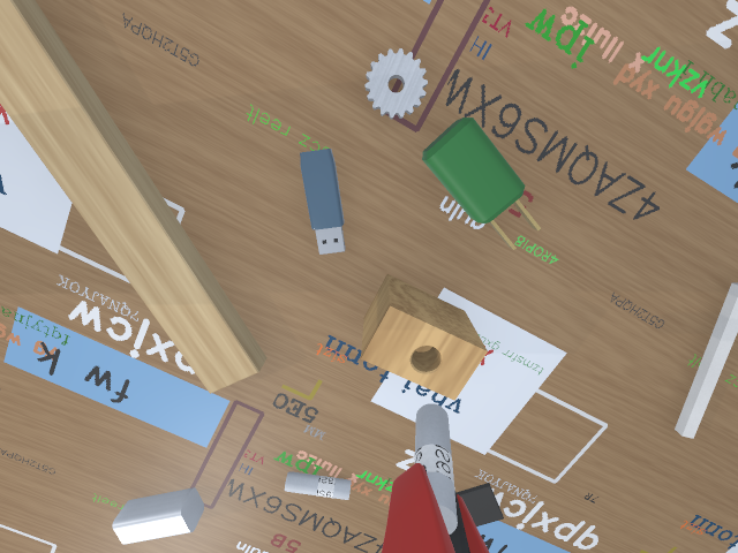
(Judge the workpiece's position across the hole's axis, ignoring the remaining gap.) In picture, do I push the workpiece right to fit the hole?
Yes
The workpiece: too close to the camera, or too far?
Too far
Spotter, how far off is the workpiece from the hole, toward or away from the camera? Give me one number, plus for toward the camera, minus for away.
-2 mm
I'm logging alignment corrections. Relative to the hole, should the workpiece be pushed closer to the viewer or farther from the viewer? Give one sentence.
It should be pushed closer to the viewer.
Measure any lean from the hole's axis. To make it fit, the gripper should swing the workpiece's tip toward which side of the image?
Left
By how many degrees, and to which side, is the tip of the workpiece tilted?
7° to the right
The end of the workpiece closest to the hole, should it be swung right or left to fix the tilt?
It should be swung left.
